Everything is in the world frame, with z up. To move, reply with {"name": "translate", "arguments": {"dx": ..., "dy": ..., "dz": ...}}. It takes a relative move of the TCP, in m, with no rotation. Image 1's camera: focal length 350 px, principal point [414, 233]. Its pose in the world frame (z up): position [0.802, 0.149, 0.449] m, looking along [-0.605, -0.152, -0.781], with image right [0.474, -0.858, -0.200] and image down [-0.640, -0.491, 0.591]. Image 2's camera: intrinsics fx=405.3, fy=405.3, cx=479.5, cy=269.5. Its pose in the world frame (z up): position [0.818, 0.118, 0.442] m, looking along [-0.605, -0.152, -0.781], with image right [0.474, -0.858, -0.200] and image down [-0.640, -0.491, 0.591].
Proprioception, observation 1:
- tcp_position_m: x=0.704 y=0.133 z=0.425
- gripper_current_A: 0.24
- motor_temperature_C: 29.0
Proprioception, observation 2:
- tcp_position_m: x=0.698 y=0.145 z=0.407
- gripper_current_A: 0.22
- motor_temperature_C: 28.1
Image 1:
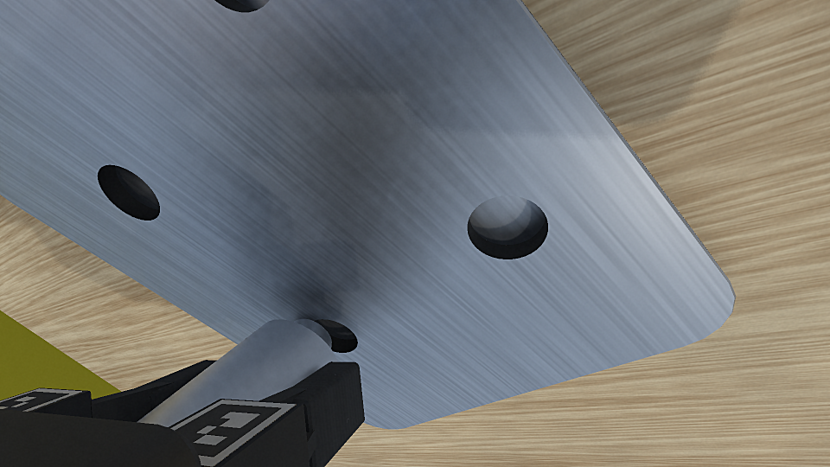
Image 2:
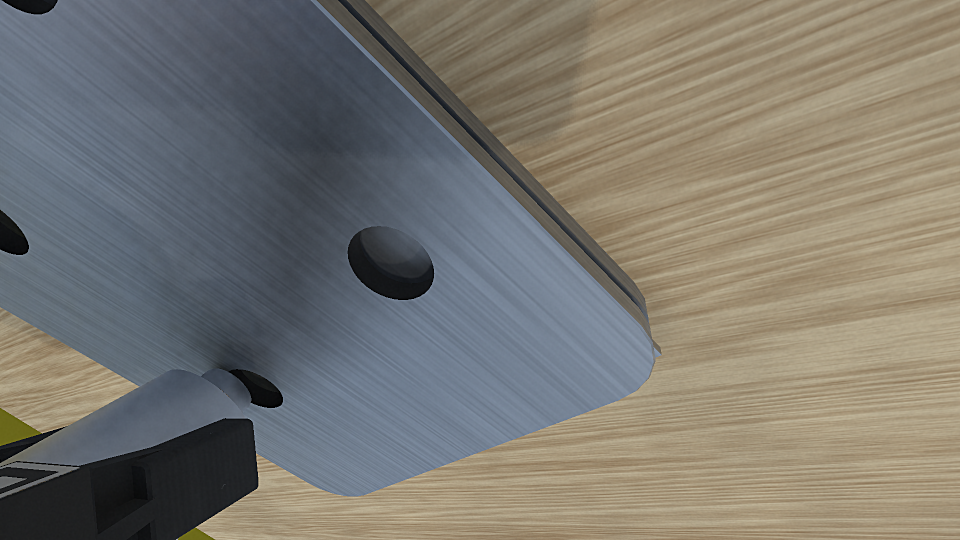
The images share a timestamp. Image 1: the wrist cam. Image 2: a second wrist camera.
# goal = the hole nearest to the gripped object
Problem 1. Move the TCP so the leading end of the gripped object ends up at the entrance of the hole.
{"name": "translate", "arguments": {"dx": 0.002, "dy": -0.006, "dz": -0.002}}
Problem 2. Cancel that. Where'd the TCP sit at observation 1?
x=0.704 y=0.133 z=0.425
